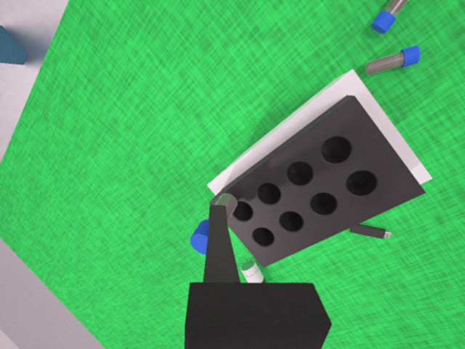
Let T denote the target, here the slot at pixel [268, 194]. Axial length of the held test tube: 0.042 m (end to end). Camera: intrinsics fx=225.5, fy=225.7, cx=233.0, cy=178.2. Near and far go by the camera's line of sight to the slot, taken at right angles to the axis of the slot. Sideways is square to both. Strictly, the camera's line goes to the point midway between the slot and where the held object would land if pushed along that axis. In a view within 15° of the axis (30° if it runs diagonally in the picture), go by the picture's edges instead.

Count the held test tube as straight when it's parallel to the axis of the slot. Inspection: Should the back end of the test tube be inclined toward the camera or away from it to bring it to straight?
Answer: The back end should be inclined 10° toward the camera.
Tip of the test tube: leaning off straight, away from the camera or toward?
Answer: Toward
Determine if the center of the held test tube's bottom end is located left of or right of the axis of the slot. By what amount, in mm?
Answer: Left, 21.0 mm
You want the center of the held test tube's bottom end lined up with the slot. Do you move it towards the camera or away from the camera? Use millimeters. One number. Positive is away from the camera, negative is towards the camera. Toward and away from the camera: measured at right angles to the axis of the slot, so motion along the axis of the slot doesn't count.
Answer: -17.3
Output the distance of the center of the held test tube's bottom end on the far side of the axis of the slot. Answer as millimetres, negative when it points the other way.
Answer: +17.3
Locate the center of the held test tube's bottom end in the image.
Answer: [228, 200]
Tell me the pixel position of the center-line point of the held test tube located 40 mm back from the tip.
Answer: [204, 242]
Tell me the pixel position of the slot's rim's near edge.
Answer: [274, 185]
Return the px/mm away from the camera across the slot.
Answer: 1.4
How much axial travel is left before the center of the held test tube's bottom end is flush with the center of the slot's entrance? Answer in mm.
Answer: 5.2 mm
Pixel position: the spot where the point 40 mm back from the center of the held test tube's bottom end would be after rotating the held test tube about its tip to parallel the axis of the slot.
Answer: [204, 232]
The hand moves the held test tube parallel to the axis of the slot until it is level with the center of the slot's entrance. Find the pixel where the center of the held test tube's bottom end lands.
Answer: [231, 197]
